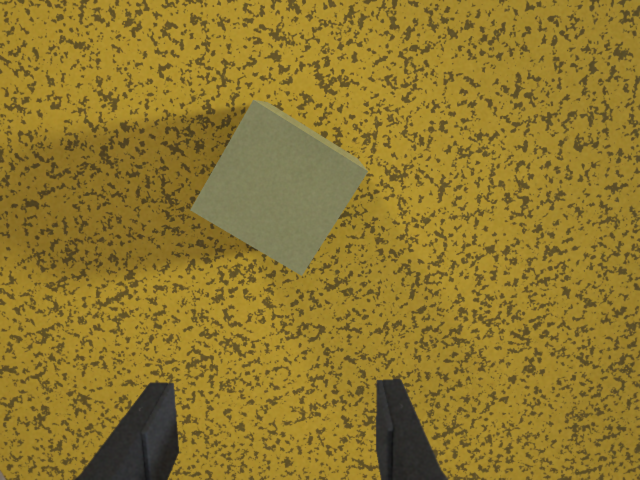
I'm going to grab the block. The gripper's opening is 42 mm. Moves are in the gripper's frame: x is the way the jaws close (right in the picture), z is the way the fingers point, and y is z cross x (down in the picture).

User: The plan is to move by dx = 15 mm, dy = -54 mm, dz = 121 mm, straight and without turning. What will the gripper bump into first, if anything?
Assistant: The block

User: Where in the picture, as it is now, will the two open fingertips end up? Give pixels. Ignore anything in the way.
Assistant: (278, 134) and (384, 133)

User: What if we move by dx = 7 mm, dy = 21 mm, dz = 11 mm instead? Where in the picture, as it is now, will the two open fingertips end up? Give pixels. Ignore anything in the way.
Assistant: (222, 471) and (399, 468)

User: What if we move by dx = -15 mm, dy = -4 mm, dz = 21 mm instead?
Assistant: (136, 357) and (306, 355)

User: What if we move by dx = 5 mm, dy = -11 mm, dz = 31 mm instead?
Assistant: (222, 314) and (384, 312)

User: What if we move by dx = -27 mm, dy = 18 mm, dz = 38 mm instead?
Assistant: (121, 403) and (268, 401)
